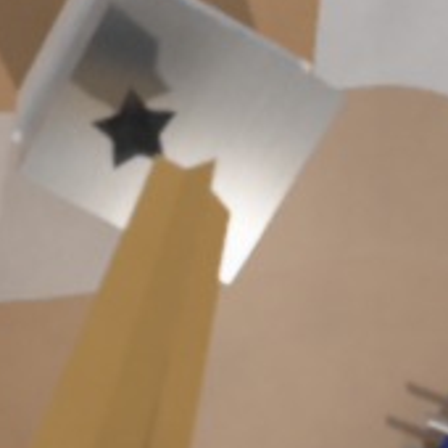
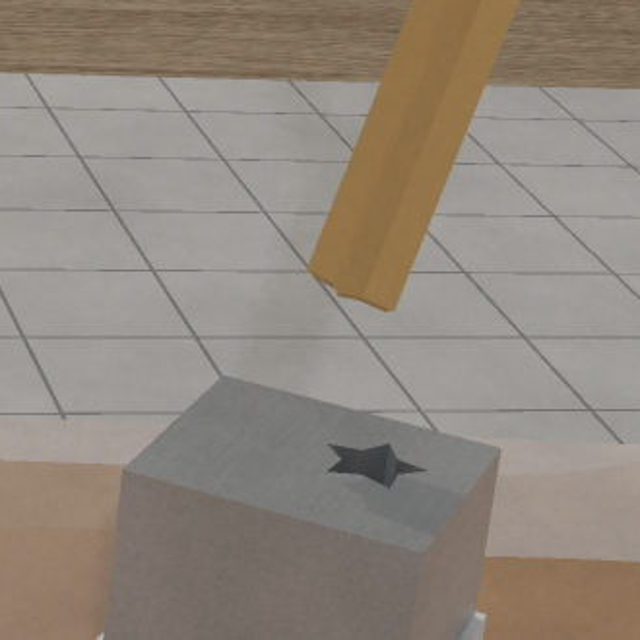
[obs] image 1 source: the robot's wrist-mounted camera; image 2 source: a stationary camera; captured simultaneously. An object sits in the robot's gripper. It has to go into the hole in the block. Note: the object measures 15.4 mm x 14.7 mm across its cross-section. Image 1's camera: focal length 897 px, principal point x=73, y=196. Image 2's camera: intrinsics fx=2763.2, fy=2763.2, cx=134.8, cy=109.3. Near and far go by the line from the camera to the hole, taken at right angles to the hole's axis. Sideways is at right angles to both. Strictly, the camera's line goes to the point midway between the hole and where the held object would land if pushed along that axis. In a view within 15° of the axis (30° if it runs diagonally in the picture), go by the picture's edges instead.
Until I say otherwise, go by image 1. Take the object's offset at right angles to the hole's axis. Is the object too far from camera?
Yes
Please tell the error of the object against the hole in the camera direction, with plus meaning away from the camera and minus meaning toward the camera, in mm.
+6 mm
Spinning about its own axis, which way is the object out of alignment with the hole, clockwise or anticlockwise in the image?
It's out anticlockwise.
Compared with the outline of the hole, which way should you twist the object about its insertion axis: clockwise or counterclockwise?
Twist it clockwise.
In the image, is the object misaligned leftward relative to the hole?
No
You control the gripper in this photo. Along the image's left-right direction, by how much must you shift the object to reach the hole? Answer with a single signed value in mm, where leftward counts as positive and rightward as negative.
+3 mm
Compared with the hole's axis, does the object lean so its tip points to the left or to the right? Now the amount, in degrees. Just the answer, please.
16° right
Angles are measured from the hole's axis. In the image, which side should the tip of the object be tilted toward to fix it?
Left
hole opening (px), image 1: x=135, y=131
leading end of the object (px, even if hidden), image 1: x=185, y=192
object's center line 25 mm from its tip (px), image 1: x=163, y=262
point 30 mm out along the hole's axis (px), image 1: x=154, y=176
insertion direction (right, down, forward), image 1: [-0.03, -0.30, 0.95]
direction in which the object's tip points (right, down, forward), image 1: [0.23, -0.38, 0.89]
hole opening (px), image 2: x=372, y=463
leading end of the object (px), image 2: x=354, y=293
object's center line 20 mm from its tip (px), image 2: x=402, y=173
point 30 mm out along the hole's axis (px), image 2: x=398, y=282
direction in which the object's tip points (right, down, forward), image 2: [-0.35, 0.92, 0.17]
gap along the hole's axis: 26 mm
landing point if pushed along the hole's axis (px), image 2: x=332, y=451
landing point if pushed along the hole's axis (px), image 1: x=164, y=150
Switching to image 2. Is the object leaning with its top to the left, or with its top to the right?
Top to the right
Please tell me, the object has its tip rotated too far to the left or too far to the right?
Too far to the left.
